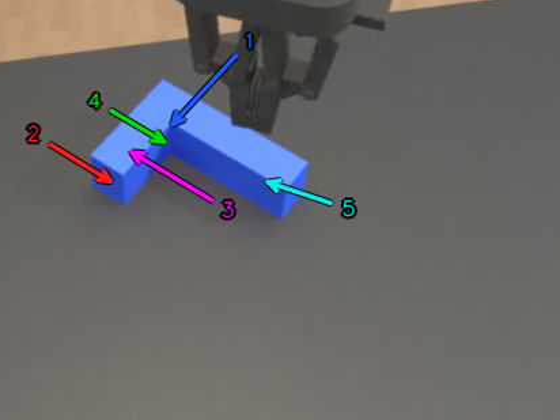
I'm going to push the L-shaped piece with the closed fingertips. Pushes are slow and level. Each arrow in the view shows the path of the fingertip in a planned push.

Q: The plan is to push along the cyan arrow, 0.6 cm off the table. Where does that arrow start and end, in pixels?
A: From [330, 203] to [268, 182]

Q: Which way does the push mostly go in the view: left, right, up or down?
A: left

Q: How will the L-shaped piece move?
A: It slides along with almost no turn.
